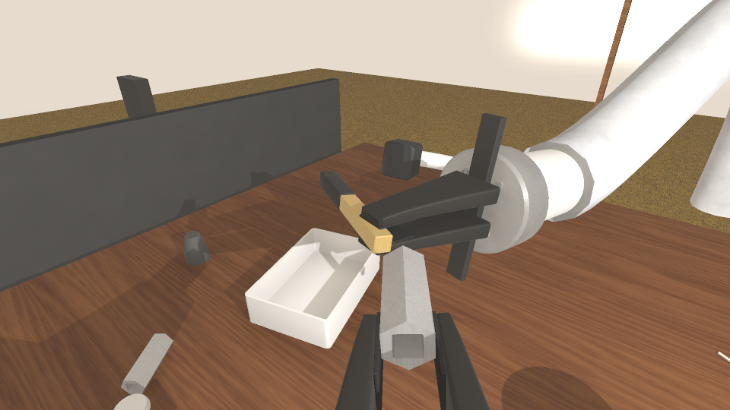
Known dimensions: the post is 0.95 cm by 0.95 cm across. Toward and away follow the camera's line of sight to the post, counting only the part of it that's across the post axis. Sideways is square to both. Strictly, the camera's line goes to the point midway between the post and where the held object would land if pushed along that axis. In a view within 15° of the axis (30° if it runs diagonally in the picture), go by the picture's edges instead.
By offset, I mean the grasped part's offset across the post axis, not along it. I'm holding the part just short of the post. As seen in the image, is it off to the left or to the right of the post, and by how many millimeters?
To the right, 1.2 mm
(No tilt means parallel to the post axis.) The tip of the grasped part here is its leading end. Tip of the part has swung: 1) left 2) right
2
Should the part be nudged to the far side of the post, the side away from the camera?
Yes
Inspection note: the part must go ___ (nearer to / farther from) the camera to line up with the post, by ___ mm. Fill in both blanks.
Farther from, 1.5 mm
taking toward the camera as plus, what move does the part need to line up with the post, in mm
-1.5 mm
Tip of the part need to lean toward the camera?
Yes
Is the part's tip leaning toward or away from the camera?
It's leaning away from the camera.
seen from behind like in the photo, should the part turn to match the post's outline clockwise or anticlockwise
clockwise
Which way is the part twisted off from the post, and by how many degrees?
Counterclockwise, 11°
